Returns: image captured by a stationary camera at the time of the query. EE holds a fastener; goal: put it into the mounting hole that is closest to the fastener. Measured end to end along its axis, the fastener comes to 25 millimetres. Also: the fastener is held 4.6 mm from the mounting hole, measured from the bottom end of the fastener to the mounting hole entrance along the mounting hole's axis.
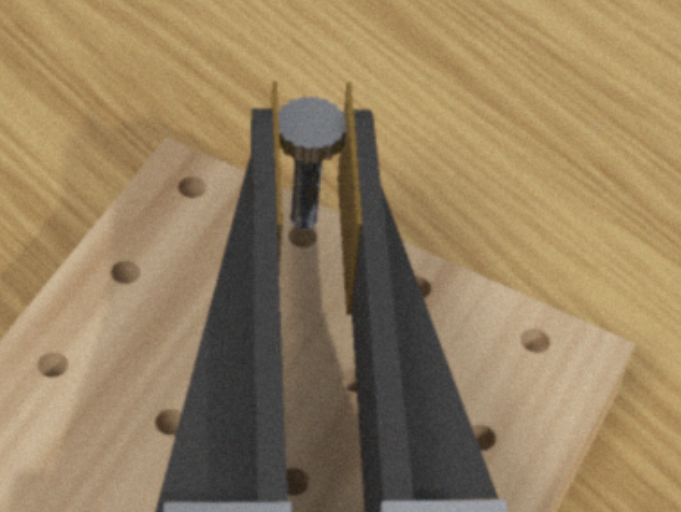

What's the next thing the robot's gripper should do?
It's lined up and straight, so guide it straight in.
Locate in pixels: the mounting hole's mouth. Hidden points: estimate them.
[302, 236]
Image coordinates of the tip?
[303, 220]
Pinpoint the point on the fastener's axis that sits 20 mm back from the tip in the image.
[309, 142]
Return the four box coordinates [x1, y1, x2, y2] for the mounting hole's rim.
[288, 225, 317, 247]
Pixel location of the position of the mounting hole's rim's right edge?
[317, 237]
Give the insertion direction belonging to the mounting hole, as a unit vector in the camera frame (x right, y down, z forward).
[-0.06, 0.56, 0.83]
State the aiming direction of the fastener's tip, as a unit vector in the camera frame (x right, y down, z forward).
[-0.06, 0.56, 0.82]
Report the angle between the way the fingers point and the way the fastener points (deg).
90.0°
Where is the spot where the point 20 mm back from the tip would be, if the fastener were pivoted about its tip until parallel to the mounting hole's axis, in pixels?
[309, 142]
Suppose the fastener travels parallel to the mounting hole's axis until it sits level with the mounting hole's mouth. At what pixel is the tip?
[302, 236]
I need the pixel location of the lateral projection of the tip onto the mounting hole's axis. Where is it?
[303, 220]
